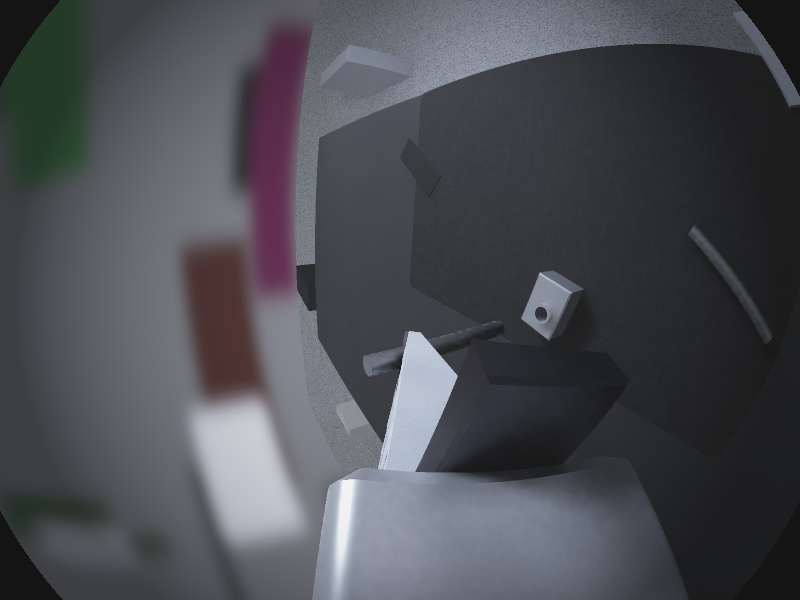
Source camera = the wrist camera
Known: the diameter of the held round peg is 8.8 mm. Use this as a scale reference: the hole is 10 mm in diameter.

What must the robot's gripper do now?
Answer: It's lined up and straight, so guide it straight in.
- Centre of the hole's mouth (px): (541, 314)
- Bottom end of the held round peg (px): (498, 328)
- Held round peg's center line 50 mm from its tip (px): (426, 350)
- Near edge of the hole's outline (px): (546, 312)
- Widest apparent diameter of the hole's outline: 15 px
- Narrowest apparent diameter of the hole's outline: 12 px
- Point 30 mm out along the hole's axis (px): (515, 322)
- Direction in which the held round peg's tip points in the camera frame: [0.86, -0.13, 0.49]
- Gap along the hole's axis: 4.6 cm
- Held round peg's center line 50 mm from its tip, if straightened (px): (426, 350)
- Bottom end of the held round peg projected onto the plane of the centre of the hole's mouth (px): (540, 313)
